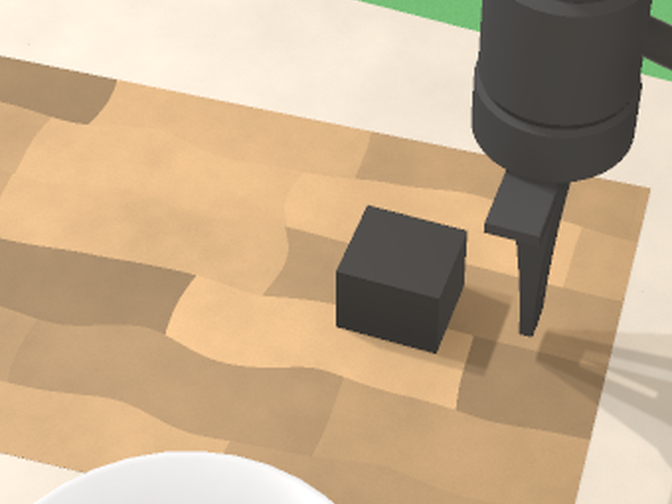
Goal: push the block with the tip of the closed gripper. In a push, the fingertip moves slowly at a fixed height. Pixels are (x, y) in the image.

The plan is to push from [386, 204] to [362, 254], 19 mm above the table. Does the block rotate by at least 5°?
Yes
